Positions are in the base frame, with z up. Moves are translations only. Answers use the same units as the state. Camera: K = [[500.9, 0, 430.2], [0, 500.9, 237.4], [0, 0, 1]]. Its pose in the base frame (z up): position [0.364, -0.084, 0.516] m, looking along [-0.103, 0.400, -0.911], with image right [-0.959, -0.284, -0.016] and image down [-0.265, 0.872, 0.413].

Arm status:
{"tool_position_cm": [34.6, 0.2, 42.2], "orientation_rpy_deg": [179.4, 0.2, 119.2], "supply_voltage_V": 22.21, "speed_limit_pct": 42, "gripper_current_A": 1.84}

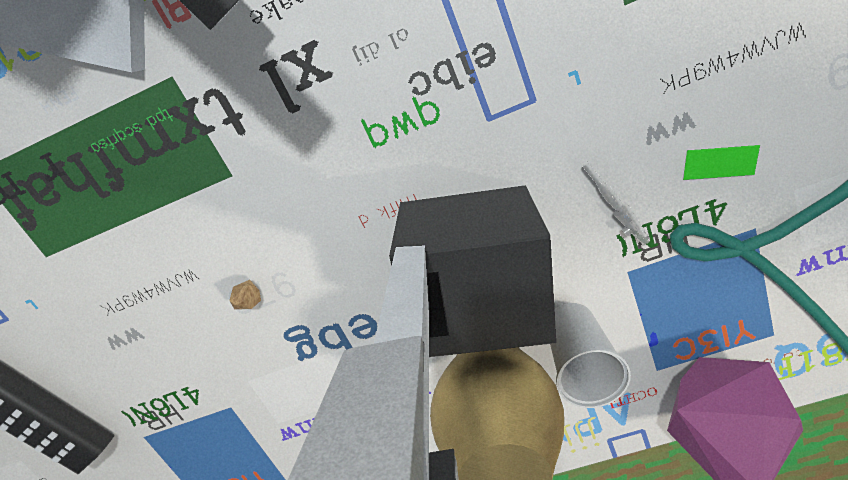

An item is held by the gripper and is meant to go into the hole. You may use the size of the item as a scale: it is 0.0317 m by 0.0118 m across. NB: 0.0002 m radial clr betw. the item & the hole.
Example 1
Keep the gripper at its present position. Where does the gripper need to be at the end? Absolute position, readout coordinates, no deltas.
[34.6, 0.2, 42.2]

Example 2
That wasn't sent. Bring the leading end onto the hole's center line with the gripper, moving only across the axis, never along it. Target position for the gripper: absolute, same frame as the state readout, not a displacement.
[33.6, 1.3, 42.2]
